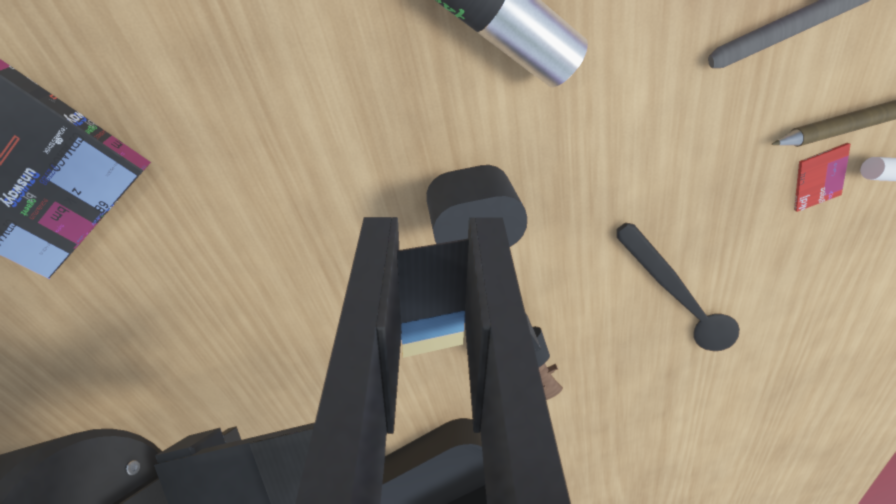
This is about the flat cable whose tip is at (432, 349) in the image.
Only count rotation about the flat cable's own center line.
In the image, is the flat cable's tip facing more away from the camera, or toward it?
away
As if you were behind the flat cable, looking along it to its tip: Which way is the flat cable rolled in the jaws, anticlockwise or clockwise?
anticlockwise
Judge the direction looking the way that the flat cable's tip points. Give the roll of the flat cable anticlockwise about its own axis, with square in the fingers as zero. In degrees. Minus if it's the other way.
16
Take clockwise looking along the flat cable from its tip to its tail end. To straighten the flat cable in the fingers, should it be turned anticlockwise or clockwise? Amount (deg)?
anticlockwise, 16°
